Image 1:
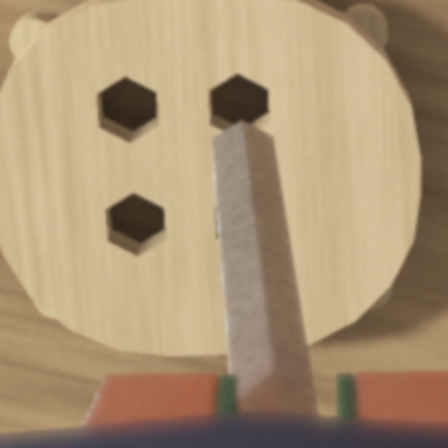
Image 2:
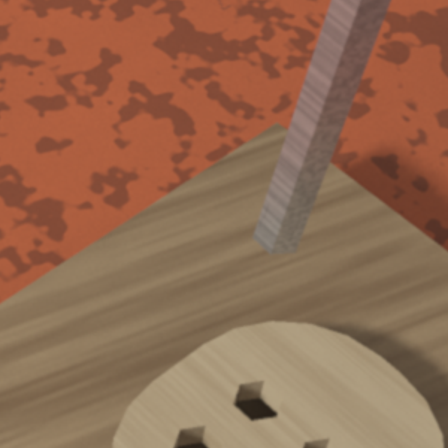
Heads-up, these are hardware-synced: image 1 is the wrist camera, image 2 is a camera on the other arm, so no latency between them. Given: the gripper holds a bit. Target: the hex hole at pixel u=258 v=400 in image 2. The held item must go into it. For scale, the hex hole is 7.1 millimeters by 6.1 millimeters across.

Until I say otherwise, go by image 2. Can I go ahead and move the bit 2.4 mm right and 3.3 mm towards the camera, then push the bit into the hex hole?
Not yet. Tilt the bit's back end 5 degrees left, pivoting on its tip. Then make that move, and guide it straight in.
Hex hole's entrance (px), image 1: (239, 107)
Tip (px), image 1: (243, 152)
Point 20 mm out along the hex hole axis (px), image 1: (232, 164)
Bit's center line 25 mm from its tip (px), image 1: (256, 261)
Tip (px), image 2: (276, 238)
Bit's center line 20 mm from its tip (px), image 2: (320, 114)
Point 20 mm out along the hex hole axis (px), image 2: (280, 310)
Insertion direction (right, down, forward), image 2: [-0.02, 0.56, 0.83]
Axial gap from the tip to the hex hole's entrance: 29.2 mm
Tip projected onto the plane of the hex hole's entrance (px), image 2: (245, 377)
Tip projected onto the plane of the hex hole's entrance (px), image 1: (251, 69)
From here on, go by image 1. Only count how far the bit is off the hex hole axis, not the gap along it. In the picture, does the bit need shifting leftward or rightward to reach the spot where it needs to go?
It needs shifting leftward.
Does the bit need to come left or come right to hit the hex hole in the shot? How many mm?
Left, 1.3 mm
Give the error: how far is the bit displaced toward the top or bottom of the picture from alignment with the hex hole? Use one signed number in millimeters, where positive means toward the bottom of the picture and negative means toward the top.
-3.8 mm
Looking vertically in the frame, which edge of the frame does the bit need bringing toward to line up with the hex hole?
The bottom edge
